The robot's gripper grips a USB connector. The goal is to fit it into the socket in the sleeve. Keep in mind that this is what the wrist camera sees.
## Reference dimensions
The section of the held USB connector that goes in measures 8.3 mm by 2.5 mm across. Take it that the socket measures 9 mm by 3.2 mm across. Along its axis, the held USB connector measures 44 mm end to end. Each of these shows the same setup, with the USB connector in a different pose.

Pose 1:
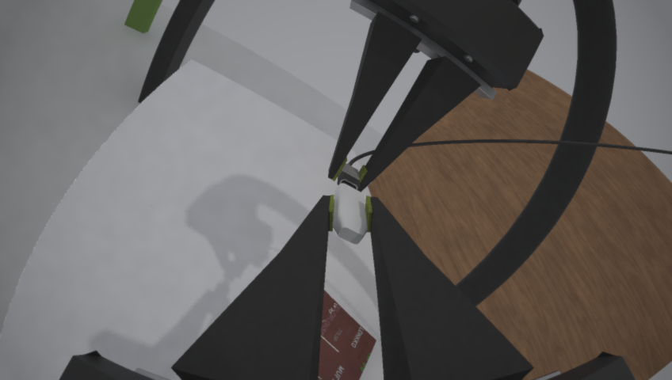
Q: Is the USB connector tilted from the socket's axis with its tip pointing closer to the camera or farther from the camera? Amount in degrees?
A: 0 degrees
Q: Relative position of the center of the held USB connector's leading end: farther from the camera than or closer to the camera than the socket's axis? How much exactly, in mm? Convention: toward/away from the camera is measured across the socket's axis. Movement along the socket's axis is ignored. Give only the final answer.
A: 0 mm
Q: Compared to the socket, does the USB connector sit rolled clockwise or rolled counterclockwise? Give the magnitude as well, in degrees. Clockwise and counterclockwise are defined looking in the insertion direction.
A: 0 degrees
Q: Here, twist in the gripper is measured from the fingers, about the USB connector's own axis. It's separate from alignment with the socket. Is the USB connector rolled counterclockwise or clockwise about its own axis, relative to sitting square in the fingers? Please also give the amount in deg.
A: clockwise, 28 degrees
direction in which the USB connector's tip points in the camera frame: [0.02, -0.46, 0.89]

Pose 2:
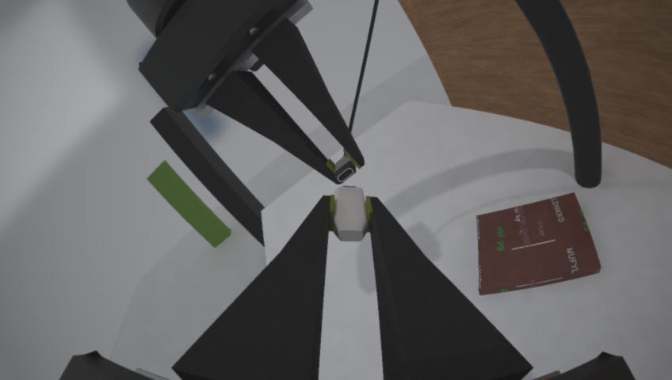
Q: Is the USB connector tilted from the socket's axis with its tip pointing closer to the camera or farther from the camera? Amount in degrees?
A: 0 degrees
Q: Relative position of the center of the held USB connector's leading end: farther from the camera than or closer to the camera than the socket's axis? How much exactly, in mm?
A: farther, 4 mm
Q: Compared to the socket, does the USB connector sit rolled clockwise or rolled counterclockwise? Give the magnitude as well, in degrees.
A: clockwise, 43 degrees
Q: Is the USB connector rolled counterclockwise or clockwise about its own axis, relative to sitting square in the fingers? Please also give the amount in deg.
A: 0 degrees
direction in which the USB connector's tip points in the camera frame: [0.02, -0.46, 0.89]

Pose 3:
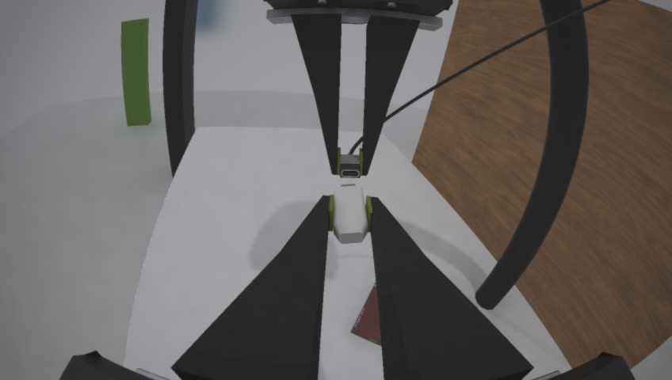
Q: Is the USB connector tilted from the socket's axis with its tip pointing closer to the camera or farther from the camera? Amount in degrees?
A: closer, 2 degrees
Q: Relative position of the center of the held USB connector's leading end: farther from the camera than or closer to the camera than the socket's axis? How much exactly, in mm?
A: farther, 3 mm
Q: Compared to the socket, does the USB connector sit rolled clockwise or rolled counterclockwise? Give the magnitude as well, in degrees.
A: counterclockwise, 7 degrees
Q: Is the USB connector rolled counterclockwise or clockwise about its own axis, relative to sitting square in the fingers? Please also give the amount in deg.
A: counterclockwise, 7 degrees
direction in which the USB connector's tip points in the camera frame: [0.00, -0.50, 0.86]

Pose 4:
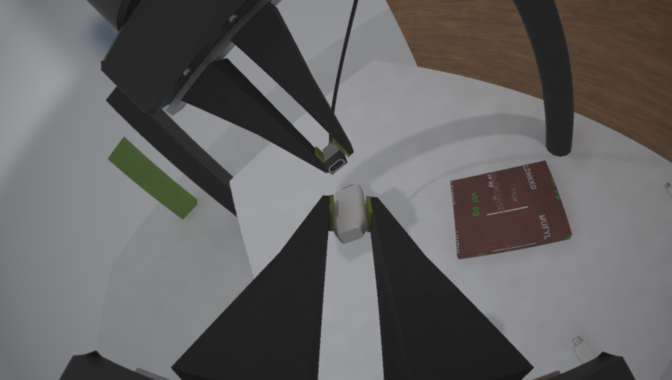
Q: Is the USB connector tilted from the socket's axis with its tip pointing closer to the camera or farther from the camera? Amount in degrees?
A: farther, 11 degrees
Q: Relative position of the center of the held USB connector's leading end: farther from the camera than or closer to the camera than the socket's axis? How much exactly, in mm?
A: farther, 8 mm
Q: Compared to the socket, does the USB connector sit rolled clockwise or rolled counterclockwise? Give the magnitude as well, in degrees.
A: clockwise, 16 degrees
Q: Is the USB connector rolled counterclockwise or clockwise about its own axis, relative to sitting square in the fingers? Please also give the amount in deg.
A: counterclockwise, 26 degrees
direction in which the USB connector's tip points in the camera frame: [0.02, -0.46, 0.89]
